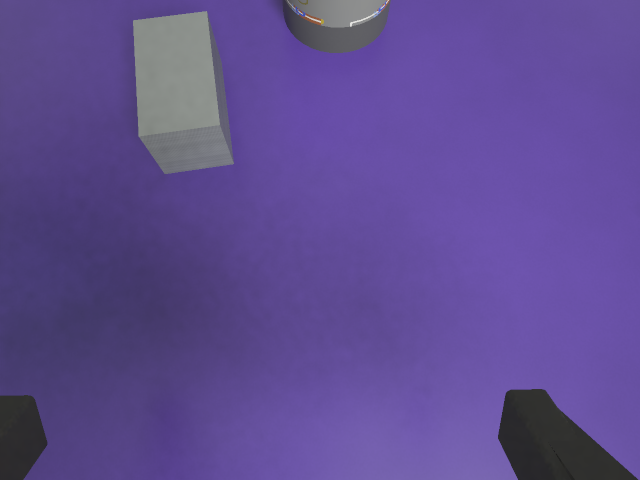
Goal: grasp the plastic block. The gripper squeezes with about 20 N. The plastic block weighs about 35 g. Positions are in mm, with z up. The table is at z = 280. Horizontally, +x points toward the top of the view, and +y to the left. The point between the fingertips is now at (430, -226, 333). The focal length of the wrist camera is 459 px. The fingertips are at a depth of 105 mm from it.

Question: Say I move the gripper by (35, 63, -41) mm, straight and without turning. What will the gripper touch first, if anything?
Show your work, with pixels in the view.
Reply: Path of the gripper's tip: (272, 417) to (101, 300)
Height above the table: 53 mm to 12 mm
Nothing is in the way.
Answer: Nothing

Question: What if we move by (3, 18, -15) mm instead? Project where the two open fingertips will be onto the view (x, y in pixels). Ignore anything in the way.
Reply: (8, 406) and (409, 401)

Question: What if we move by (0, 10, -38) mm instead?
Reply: (79, 413) and (420, 409)
